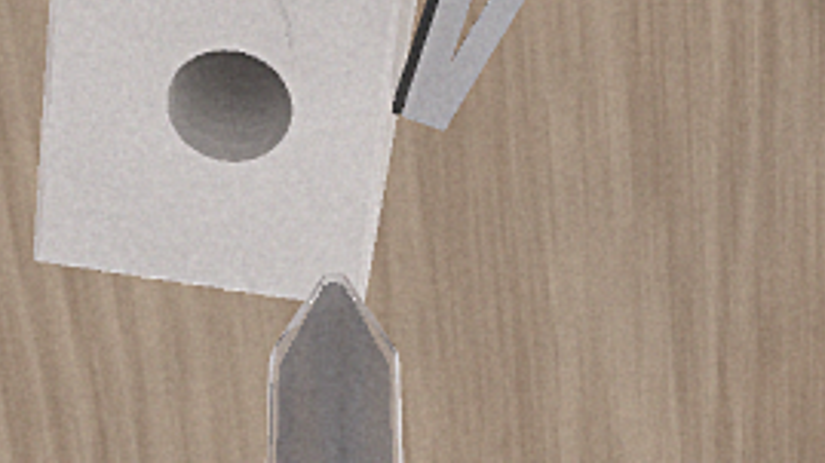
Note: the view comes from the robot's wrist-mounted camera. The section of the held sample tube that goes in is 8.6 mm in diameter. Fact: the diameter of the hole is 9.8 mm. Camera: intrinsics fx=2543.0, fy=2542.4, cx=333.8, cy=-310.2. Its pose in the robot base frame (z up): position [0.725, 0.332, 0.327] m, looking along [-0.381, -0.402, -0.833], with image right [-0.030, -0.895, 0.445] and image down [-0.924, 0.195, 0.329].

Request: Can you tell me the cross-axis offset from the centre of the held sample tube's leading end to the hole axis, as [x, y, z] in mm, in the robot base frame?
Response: [0.7, 8.9, -5.8]
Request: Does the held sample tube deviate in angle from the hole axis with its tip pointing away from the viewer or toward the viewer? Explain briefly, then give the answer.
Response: Tip at (334, 284)
10 mm back along its center line: (334, 391)
If it were straight, that would be at (317, 370)
The difference has a component of 17.4 px away from the viewer
At about 12.89 px/mm, that's 17.4 / 12.89 = 1.3 mm
Its rear end leans asin(1.3 / 10) = 7° that way, so its tip points toward the viewer
Final answer: toward
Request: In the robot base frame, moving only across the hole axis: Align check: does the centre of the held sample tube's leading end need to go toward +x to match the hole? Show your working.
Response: Move to the right ≈ -10.5 mm, along [-0.24, -0.81, 0.53]
Move away from the viewer ≈ 1.9 mm, along [-0.97, 0.23, -0.10]
x: -10.5 × -0.24 + 1.9 × -0.97 = 0.7 mm
Final answer: yes
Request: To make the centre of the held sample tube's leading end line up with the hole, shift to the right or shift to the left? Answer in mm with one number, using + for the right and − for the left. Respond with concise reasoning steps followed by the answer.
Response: Tip at (334, 284), hole at (229, 106)
Gap along the axis ≈ 22.6 mm
Pushed straight in, it lands at (366, 118)
Its miss has a component of 136.4 px to the right
Scale that way ≈ 13.0 px/mm
Offset = 136.4 / 13.0 = 10.5 mm
Final answer: -10.5
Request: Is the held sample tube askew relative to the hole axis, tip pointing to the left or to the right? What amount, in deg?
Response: left, 8°
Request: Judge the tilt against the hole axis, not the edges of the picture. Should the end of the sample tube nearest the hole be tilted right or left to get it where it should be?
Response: right
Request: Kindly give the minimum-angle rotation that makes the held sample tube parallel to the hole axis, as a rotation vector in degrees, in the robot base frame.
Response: [-6, 8, -5]
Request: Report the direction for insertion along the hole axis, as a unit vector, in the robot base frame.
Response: [-0.04, -0.54, -0.84]
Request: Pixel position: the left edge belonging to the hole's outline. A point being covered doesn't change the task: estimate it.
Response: (167, 90)
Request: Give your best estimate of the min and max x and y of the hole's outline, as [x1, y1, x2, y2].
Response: [166, 49, 292, 162]
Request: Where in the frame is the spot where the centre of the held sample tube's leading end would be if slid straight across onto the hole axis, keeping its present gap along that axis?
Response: (180, 269)
